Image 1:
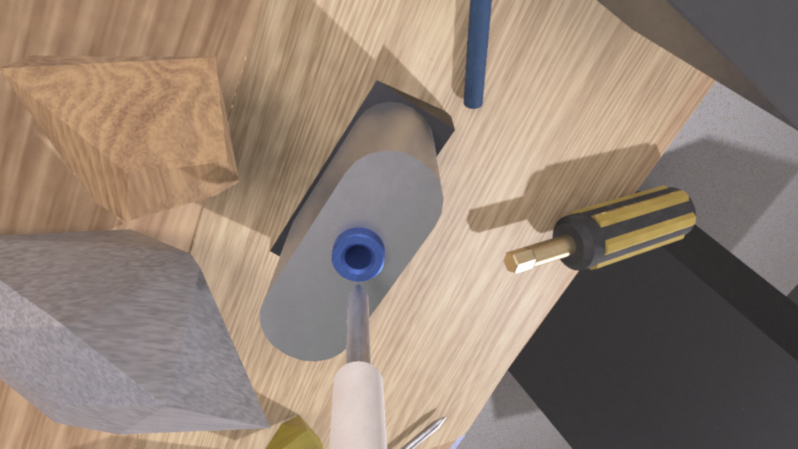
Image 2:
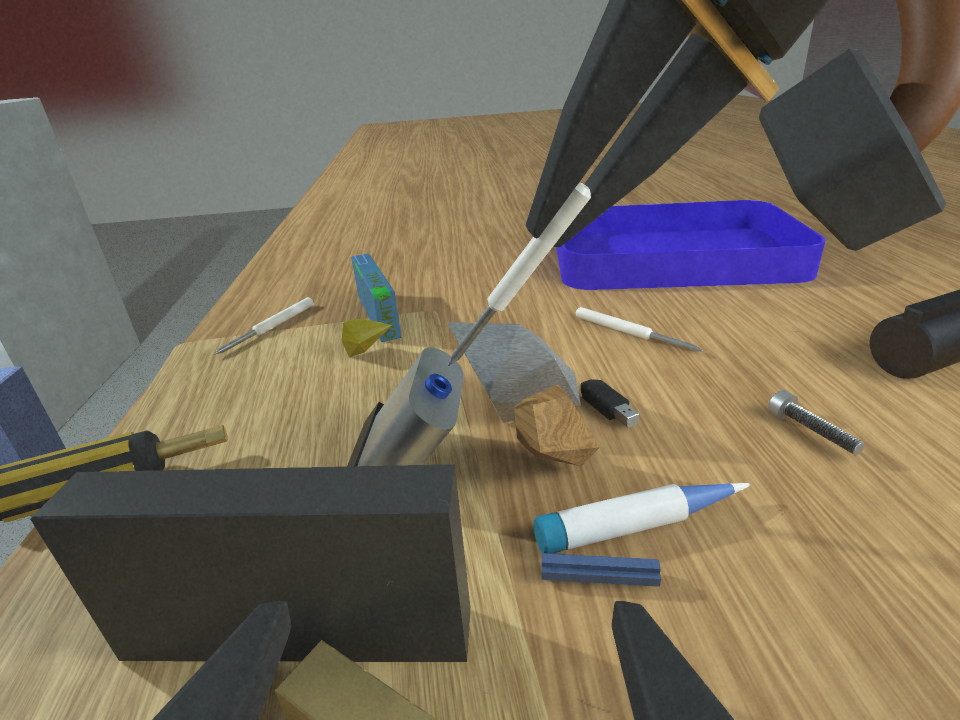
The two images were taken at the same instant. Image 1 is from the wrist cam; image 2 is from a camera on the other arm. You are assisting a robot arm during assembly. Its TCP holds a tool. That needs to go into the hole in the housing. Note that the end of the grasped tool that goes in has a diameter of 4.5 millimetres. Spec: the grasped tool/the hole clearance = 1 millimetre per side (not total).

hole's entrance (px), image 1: (357, 258)
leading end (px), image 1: (358, 285)
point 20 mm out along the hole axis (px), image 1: (352, 299)
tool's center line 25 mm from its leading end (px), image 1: (358, 339)
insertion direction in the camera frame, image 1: [0.00, -0.39, 0.92]
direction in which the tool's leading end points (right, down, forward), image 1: [-0.06, -0.34, 0.94]
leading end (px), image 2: (448, 365)
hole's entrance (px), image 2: (441, 382)
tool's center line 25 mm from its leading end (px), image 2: (477, 328)
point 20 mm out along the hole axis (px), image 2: (464, 352)
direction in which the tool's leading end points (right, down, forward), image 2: [-0.54, 0.68, 0.51]
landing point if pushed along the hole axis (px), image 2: (438, 379)
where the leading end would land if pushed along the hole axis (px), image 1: (360, 267)
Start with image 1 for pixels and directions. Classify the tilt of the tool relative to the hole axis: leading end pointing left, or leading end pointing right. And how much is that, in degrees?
2.7° left
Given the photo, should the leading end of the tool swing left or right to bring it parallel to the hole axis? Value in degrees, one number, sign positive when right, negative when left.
2.7
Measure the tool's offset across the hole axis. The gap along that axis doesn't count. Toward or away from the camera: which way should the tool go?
Toward the camera
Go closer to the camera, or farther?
Closer.
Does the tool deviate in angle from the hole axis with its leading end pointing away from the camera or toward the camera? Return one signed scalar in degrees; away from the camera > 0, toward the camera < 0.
3.6
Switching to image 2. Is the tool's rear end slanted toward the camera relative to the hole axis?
yes
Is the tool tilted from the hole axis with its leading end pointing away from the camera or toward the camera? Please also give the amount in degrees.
4.5° away
